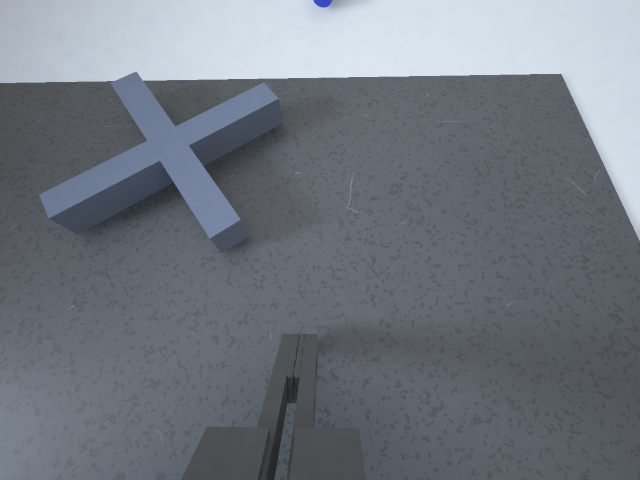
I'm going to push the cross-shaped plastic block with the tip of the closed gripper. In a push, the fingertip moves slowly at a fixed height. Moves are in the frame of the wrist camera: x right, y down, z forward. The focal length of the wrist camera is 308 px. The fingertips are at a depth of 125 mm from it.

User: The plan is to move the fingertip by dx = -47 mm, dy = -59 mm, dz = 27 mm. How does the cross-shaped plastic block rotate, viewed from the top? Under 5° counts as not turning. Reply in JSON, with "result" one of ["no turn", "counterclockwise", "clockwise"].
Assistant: {"result": "no turn"}

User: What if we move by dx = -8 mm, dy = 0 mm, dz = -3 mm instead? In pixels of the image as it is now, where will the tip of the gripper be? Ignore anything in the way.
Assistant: (280, 347)
